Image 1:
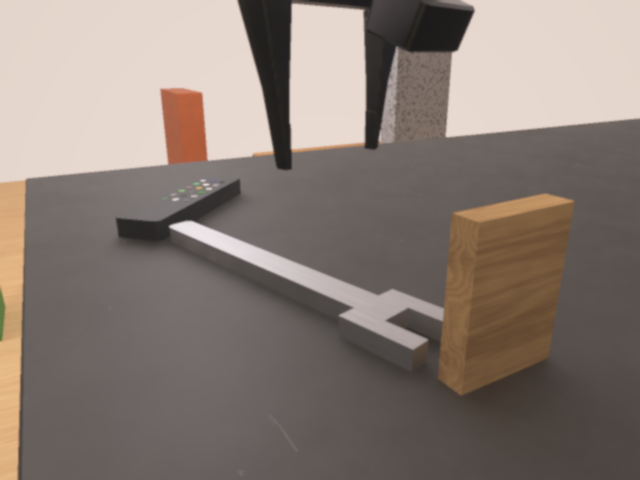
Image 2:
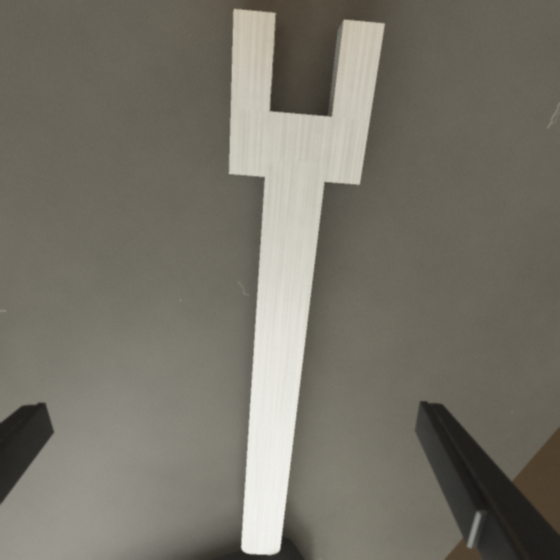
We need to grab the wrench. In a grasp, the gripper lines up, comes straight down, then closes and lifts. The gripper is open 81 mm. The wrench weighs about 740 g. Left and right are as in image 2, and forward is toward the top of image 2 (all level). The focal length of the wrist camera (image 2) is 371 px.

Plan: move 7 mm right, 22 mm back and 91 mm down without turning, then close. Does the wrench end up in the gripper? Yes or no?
Yes

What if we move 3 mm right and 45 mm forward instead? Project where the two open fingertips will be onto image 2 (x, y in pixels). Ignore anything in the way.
[10, 212] and [471, 211]

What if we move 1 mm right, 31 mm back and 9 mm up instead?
[64, 550] and [416, 549]

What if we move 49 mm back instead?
[92, 559] and [391, 558]

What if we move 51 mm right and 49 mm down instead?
[278, 314] and [513, 313]

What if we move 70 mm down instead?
[151, 290] and [356, 290]

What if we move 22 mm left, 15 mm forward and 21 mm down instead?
[0, 314] and [313, 313]

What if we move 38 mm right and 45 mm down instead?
[242, 319] and [483, 318]

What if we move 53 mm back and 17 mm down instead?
[119, 512] and [375, 511]
